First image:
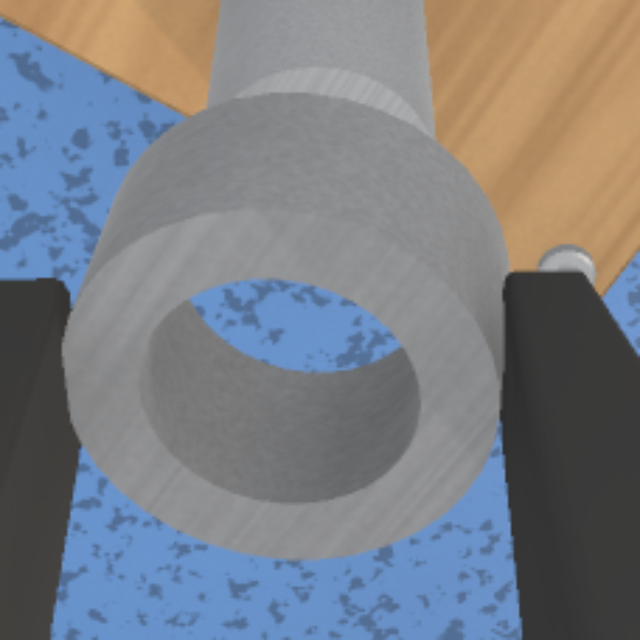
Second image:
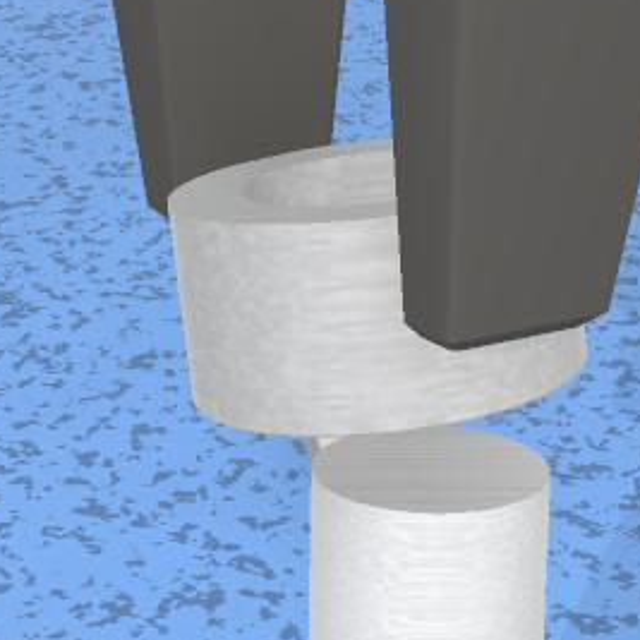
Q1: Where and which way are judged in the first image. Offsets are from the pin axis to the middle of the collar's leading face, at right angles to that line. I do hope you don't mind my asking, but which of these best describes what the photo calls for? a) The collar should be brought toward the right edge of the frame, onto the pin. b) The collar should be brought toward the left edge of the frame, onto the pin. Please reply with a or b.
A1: a

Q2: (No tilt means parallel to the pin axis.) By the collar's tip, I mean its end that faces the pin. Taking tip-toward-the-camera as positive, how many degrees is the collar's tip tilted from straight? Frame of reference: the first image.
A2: 5.0 degrees

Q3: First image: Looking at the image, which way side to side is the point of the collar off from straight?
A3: Right

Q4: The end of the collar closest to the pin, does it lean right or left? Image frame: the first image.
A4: It leans right.

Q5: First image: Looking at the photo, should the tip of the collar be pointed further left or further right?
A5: It should be pointed further left.

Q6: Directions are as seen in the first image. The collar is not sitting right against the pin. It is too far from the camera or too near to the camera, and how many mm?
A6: Too far from the camera, by 3.6 mm.

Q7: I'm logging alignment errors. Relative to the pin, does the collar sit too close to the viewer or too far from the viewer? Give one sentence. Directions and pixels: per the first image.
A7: It sits too far from the viewer.

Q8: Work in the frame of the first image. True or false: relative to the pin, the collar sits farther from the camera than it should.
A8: True
